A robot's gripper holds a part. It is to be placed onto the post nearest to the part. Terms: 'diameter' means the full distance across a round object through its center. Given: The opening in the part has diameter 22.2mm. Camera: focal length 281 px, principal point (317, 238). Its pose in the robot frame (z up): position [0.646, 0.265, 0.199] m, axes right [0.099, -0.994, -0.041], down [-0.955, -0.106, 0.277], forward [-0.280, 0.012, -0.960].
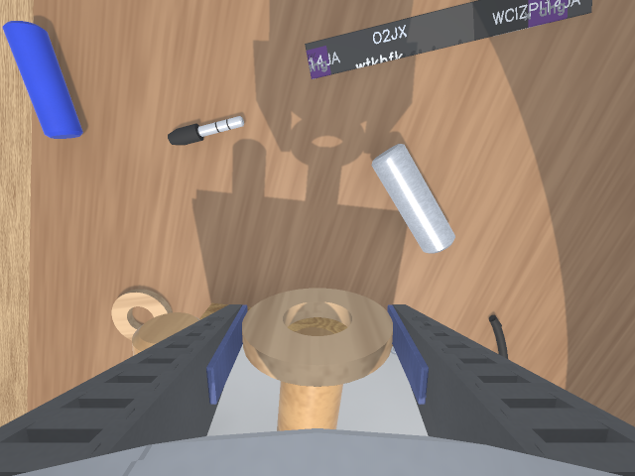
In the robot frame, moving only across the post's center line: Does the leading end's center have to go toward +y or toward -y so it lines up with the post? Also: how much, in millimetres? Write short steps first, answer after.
Move to the right ≈ -0.1 mm, along [0.00, -1.00, 0.03]
Move further from the camera ≈ 1.0 mm, along [0.00, -0.03, -1.00]
y: -0.1 × -1.0 + 1.0 × -0.03 = 0.1 mm
So: +y, 0.1 mm
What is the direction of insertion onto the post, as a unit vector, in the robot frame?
[-1.00, 0.00, 0.00]
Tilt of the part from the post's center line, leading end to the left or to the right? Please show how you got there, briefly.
Leading end at (317, 334)
10 mm back along its center line: (317, 305)
If it were straight, that would be at (320, 307)
The difference has a component of 3.2 px to the left
At about 3.16 px/mm, that's 3.2 / 3.16 = 1.0 mm
Its rear end leans asin(1.0 / 10) = 6° that way, so its leading end points to the right
So: right
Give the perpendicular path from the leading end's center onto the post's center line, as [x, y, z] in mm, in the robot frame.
[0.0, 0.1, -1.0]
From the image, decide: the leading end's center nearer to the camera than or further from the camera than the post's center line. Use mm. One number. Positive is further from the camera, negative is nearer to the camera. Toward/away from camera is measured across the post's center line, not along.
-1.0
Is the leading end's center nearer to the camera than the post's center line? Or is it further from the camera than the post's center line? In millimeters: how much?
nearer, 1.0 mm
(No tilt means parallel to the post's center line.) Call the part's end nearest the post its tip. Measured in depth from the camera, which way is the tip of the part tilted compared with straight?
Toward the camera
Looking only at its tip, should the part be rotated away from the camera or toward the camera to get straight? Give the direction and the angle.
Away from the camera, 3°
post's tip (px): (316, 343)
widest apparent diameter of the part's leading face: 148 px
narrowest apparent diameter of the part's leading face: 85 px
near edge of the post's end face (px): (314, 361)
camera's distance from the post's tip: 10.0 cm
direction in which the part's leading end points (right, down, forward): [0.00, 0.98, 0.22]
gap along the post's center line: 4.1 mm
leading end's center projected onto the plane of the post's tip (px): (316, 344)
